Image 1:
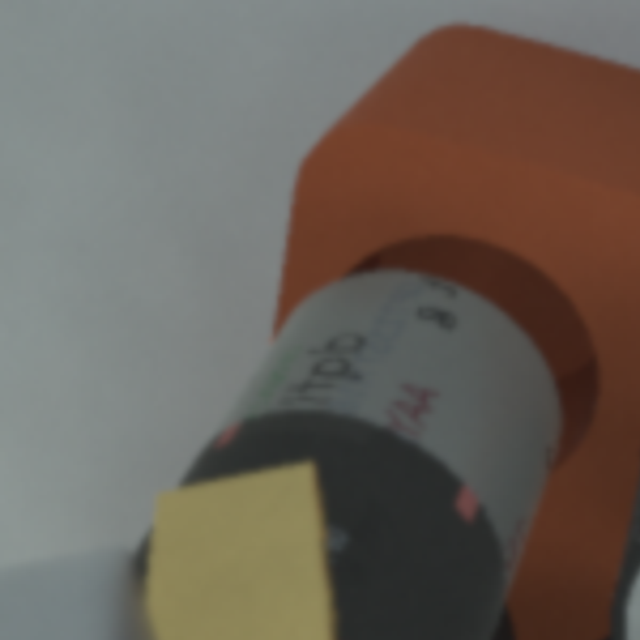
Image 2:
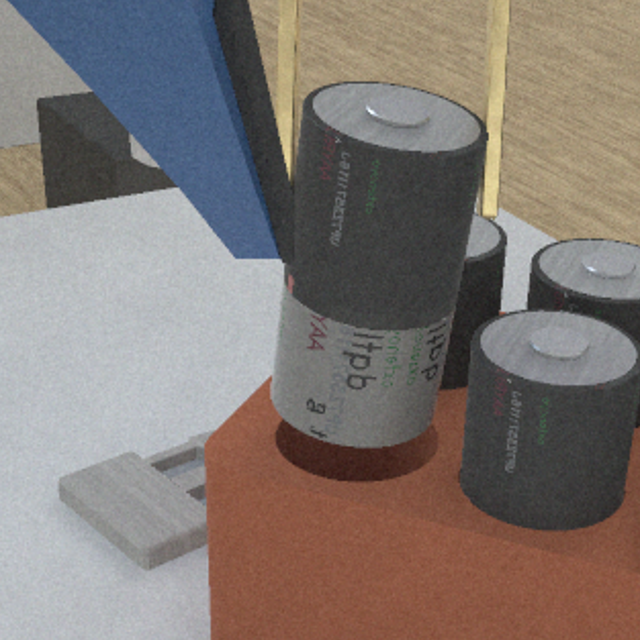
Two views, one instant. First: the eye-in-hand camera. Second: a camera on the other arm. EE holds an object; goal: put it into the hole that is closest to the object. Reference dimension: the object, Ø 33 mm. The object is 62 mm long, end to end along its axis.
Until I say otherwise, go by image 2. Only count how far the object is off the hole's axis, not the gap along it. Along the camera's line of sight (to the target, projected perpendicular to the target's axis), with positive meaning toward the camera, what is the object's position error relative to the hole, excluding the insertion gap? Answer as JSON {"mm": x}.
{"mm": 2}
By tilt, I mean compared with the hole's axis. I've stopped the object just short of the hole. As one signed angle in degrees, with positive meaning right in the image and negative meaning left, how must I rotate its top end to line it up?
-6°
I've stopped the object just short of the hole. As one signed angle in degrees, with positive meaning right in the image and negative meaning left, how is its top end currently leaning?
6°
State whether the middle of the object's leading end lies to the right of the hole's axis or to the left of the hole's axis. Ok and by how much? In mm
1 mm left
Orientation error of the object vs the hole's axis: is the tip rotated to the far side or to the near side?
Far side
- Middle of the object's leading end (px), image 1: x=414, y=402
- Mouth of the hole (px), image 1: x=455, y=371
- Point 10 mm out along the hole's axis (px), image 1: x=436, y=410
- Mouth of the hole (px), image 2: x=357, y=437
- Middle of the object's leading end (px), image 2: x=353, y=400
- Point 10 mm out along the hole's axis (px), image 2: x=359, y=395
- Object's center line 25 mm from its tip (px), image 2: x=370, y=293
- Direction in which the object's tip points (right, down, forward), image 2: [-0.20, 0.82, 0.54]
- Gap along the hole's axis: 10 mm
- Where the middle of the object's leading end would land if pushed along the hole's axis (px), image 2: x=352, y=442
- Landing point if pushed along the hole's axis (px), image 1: x=434, y=363
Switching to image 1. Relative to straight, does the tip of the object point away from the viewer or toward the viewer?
toward
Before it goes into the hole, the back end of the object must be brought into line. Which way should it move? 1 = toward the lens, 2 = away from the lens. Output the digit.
1
